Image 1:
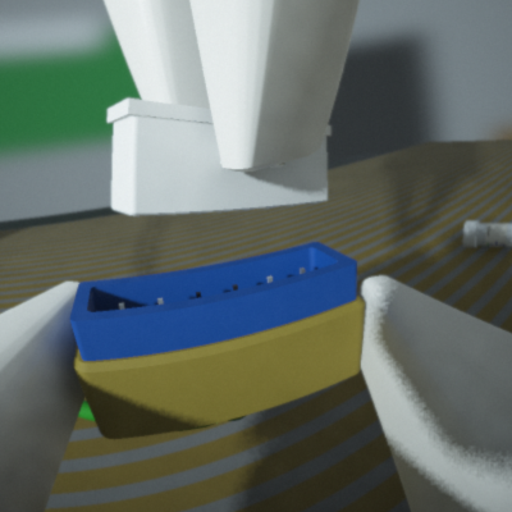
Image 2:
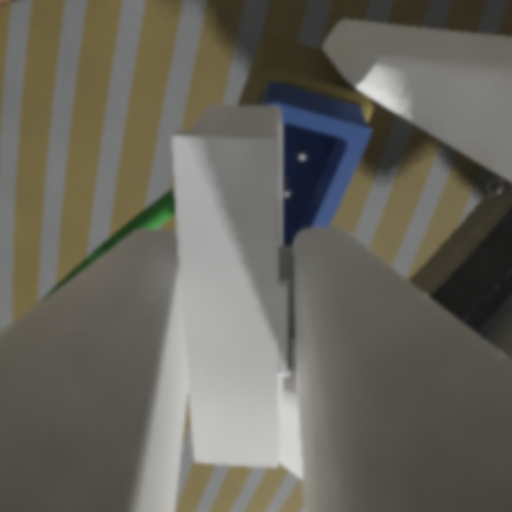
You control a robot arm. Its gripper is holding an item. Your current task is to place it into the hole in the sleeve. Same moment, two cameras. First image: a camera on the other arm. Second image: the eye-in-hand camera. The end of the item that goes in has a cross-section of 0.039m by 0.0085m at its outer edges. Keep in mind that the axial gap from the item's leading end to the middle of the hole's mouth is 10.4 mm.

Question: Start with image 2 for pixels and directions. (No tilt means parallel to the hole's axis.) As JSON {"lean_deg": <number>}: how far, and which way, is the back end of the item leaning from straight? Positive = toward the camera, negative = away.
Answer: {"lean_deg": 9}
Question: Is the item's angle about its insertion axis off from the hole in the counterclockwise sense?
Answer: Yes.
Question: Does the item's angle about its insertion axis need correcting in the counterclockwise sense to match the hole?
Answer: No.
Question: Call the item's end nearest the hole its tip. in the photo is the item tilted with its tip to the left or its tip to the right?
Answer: right
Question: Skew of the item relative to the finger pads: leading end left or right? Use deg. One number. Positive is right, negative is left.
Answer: 5
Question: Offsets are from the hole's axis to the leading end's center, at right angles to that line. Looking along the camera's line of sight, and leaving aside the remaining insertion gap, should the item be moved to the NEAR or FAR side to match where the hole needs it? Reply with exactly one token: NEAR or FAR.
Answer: FAR
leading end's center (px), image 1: x=234, y=207
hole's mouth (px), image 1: x=215, y=280
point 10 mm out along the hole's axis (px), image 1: x=209, y=221
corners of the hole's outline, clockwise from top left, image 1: x=90, y=286, x=312, y=246, x=340, y=261, x=86, y=312
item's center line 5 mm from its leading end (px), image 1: x=234, y=177
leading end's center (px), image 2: x=246, y=261
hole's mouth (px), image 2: x=264, y=251
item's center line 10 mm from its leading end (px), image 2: x=236, y=305
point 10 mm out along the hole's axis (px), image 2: x=264, y=297
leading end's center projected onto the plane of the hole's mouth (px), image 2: x=249, y=213
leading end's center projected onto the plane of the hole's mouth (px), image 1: x=240, y=265
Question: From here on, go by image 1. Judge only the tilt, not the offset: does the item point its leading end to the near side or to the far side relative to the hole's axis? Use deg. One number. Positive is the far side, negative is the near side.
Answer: -8
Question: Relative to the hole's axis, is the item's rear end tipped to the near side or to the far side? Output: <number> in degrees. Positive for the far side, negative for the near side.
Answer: 8
